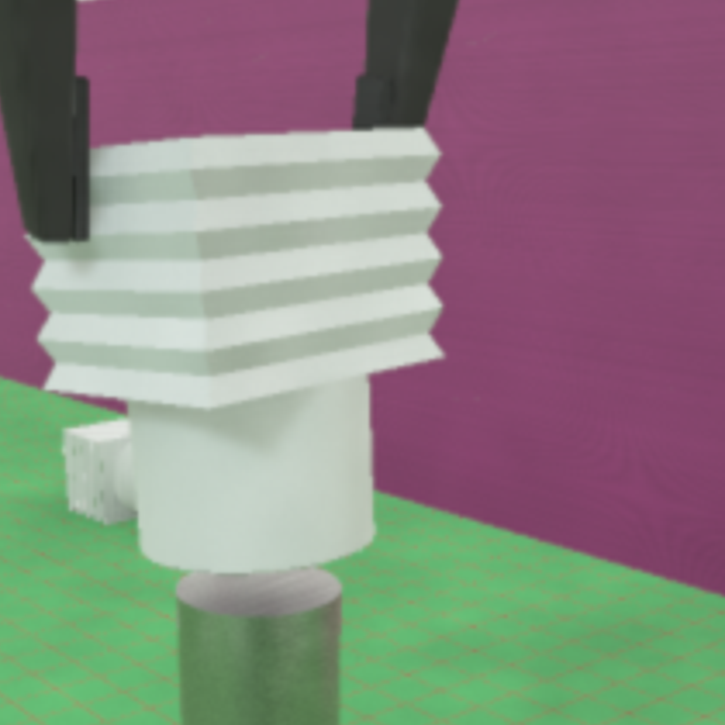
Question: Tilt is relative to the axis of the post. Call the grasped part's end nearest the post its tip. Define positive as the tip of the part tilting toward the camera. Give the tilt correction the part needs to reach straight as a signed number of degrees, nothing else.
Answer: -2.3
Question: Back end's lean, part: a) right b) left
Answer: b
